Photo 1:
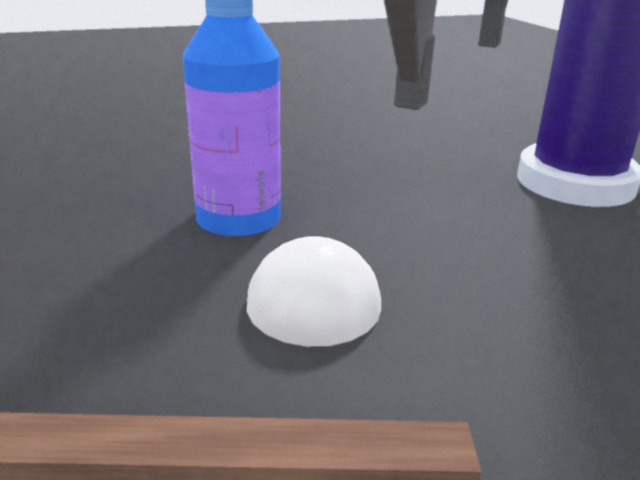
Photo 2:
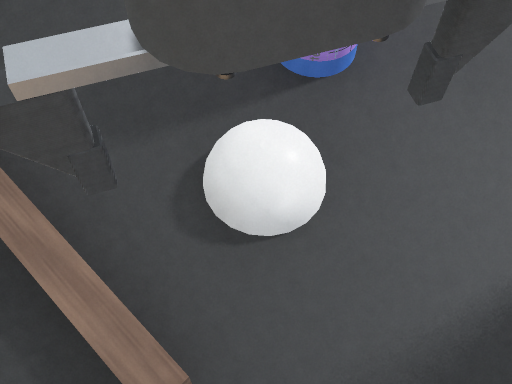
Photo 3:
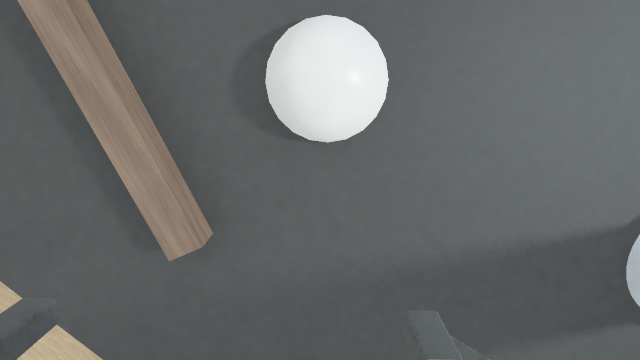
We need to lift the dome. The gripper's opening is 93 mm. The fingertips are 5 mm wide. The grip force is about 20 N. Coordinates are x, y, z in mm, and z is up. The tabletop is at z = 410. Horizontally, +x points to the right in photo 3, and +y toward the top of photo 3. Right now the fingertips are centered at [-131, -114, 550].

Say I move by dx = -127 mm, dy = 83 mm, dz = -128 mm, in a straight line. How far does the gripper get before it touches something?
All the way

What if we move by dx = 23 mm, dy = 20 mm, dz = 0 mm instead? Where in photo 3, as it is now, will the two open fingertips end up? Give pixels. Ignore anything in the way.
[135, 241] and [495, 253]
